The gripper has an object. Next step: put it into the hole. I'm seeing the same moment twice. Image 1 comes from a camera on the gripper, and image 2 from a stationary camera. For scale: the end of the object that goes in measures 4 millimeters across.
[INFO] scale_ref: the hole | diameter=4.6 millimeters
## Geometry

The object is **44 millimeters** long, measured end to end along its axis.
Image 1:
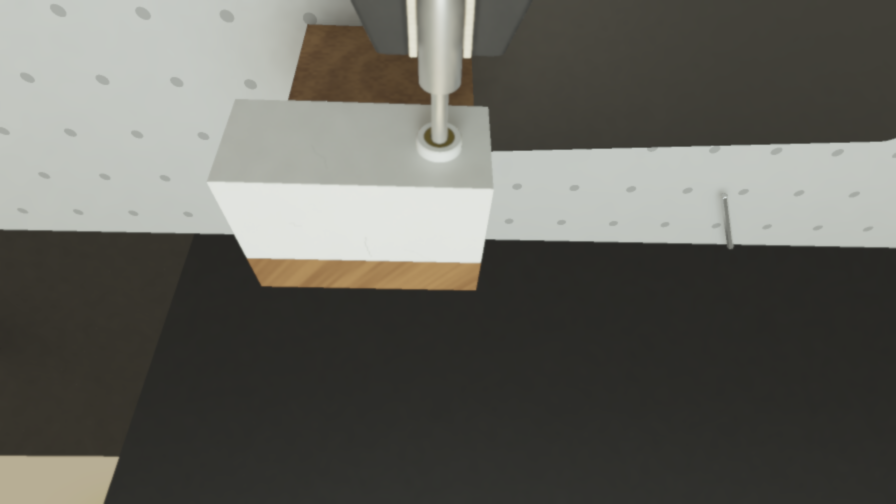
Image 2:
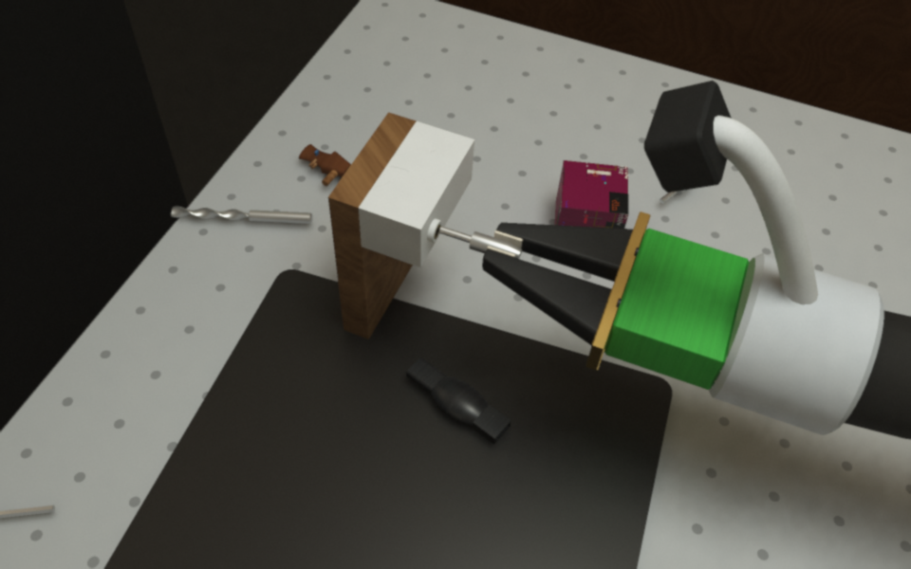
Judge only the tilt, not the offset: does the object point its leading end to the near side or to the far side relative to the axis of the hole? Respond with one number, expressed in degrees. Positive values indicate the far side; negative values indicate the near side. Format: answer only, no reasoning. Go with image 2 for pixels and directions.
-1
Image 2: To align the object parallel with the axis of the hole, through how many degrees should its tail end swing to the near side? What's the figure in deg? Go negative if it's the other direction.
1
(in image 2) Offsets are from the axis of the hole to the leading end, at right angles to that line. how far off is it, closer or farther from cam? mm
closer, 1.9 mm
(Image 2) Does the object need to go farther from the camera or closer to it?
Farther from the camera, by 1.9 mm.
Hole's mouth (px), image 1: (439, 136)
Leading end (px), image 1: (439, 139)
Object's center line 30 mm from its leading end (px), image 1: (440, 32)
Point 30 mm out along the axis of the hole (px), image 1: (443, 31)
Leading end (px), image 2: (439, 229)
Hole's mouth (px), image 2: (437, 231)
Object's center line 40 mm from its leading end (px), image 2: (513, 253)
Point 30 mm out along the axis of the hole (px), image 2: (491, 250)
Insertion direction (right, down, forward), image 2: [-0.92, -0.33, 0.21]
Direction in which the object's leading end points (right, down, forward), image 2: [-0.93, -0.31, 0.20]
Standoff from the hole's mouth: 1.3 mm
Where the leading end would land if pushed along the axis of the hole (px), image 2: (437, 228)
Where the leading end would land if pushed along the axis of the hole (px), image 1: (439, 143)
